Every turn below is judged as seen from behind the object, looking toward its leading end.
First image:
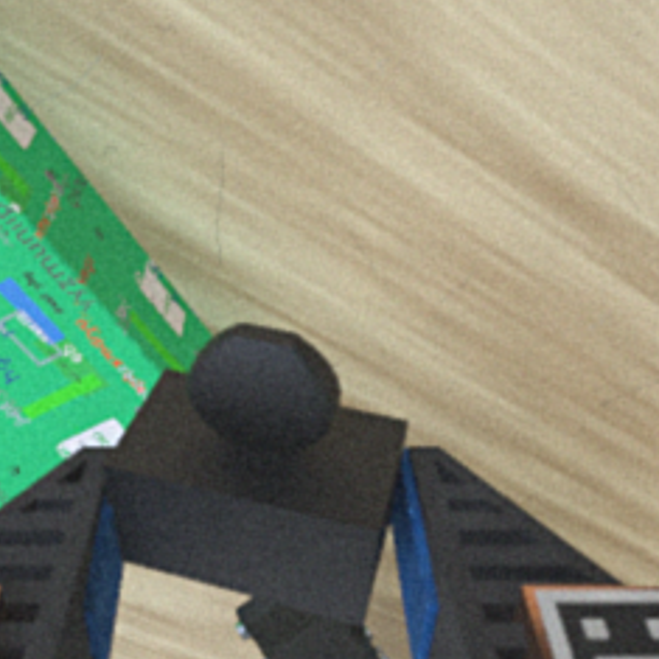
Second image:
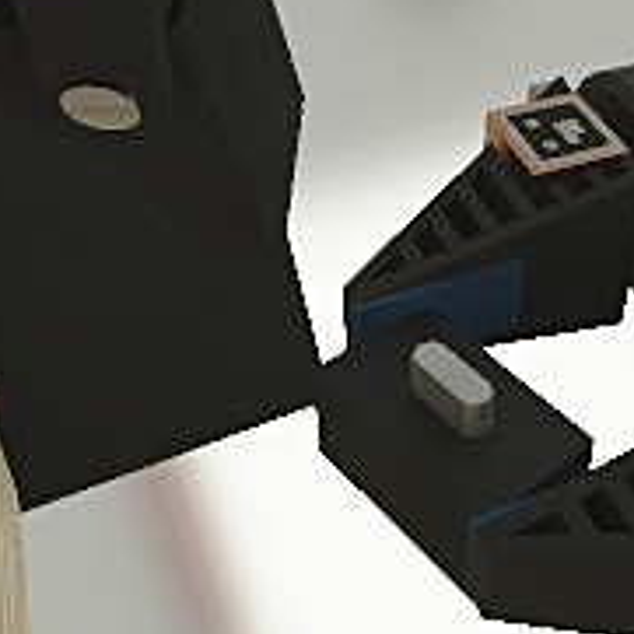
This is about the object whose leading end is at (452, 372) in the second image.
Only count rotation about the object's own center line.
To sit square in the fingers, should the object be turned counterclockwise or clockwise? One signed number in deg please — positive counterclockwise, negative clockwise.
+17.0
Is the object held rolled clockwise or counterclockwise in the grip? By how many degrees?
17.0 degrees clockwise
